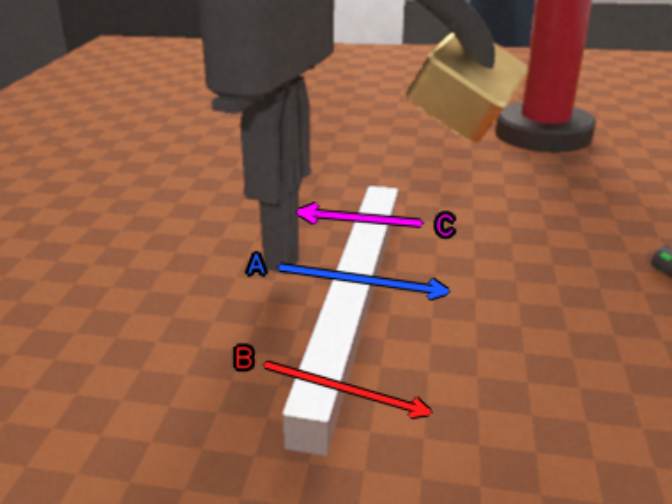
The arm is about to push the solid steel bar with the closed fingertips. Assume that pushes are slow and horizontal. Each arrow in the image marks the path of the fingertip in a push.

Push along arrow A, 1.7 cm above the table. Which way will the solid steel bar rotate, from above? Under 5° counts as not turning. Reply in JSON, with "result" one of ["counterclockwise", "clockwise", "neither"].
{"result": "clockwise"}
